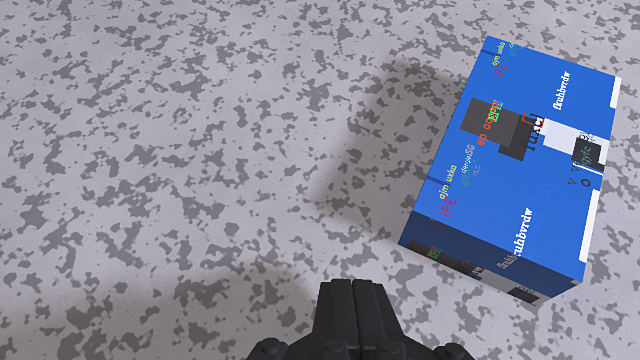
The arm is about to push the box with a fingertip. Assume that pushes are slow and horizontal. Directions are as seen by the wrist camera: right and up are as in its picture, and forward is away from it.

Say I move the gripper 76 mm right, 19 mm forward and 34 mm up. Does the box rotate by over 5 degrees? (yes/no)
yes

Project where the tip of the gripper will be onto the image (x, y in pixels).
[546, 208]

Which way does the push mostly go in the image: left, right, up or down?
right

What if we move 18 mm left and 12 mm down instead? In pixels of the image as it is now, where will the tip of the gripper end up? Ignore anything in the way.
[296, 348]

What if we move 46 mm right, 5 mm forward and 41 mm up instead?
[482, 188]

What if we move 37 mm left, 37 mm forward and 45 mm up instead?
[255, 179]

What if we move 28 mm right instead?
[434, 313]

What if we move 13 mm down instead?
[350, 353]
